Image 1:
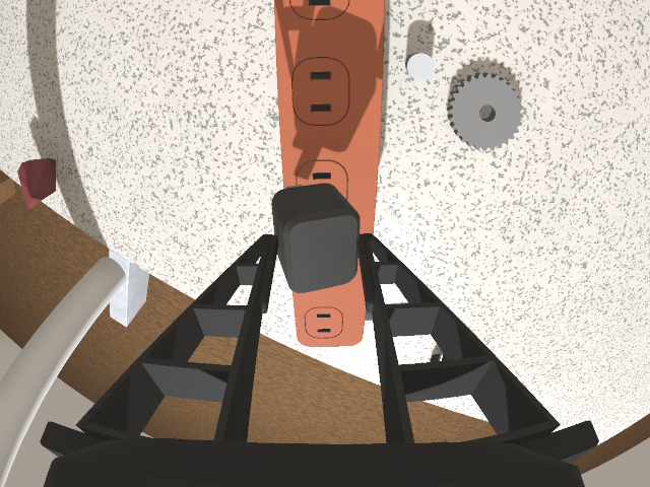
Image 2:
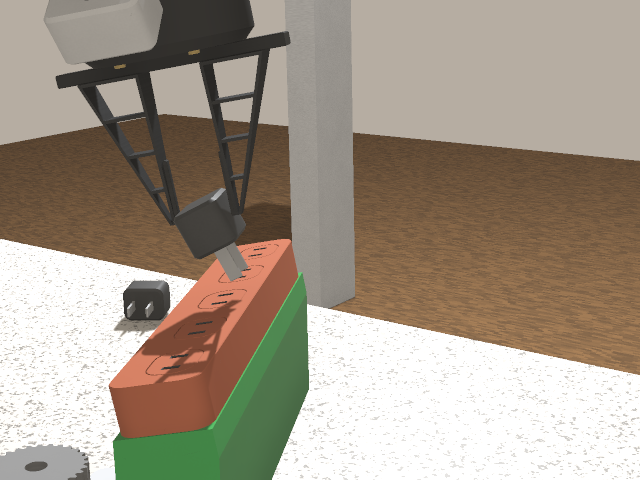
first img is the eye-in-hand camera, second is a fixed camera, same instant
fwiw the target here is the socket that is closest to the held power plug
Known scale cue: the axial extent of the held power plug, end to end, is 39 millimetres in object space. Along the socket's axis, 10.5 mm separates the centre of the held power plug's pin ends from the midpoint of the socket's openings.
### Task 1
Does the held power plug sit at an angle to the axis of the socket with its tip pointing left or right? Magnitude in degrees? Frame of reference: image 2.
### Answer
17° right

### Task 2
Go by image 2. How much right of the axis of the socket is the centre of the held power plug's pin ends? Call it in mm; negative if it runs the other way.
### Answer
10.5

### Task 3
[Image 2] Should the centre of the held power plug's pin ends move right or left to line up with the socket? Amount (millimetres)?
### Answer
10.5 mm left

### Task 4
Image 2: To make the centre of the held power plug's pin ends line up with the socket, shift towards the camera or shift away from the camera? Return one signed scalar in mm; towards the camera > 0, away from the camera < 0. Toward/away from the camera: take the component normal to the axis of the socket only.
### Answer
-3.0

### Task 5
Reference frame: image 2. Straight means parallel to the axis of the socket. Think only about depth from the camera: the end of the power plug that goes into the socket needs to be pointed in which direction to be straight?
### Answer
Away from the camera
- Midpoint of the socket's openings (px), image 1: (322, 189)
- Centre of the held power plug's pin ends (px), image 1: (294, 201)
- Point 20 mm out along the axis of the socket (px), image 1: (322, 212)
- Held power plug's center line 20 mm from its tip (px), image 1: (307, 225)
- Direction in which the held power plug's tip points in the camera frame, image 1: [-0.30, -0.51, 0.80]
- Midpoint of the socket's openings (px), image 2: (222, 298)
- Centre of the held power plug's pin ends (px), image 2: (239, 274)
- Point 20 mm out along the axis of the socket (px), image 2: (213, 258)
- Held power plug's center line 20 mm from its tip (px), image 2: (218, 237)
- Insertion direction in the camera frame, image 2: [0.19, 0.95, 0.24]
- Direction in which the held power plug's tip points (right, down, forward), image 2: [0.48, 0.86, 0.19]
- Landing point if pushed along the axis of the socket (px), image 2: (244, 295)
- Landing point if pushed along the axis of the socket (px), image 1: (296, 190)

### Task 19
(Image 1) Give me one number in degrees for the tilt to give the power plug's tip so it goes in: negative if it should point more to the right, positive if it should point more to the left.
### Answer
-17°

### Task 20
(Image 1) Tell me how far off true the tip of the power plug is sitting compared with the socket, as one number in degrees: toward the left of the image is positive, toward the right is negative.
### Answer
17°
